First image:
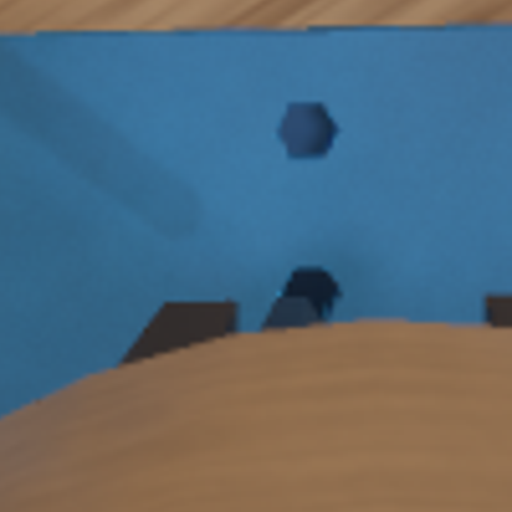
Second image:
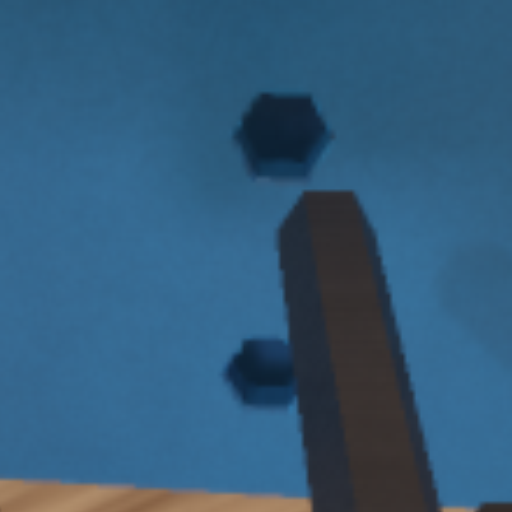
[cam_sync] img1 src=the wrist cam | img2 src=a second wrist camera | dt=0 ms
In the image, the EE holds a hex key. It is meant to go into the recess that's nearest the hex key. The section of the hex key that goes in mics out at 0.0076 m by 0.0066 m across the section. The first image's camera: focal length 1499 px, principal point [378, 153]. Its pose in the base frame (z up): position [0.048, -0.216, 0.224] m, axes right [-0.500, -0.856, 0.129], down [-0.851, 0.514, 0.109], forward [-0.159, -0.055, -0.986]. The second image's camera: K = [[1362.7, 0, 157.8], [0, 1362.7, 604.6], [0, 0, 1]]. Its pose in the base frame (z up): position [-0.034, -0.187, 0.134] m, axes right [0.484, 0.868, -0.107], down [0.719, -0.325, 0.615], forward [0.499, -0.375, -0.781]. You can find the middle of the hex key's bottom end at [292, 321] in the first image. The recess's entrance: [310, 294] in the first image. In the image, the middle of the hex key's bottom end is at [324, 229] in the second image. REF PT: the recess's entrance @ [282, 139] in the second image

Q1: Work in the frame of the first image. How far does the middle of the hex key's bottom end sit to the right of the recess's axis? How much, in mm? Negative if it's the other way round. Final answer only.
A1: -3.9
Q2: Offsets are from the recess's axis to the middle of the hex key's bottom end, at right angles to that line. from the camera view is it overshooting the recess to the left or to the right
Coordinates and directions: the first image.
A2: to the left
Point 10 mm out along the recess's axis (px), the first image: [316, 308]
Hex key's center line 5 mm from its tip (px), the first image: [291, 327]
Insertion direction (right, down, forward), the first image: [-0.13, -0.11, 0.99]
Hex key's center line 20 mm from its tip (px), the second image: [351, 375]
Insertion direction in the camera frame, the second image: [0.11, -0.61, 0.78]
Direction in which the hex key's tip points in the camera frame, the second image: [0.00, -0.69, 0.73]
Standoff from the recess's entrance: 18.6 mm
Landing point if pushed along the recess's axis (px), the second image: [327, 144]
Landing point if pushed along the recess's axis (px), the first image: [283, 293]
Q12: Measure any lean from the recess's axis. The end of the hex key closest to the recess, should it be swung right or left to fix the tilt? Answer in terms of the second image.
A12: It should be swung right.
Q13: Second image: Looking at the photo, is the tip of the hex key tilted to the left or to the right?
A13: To the left.
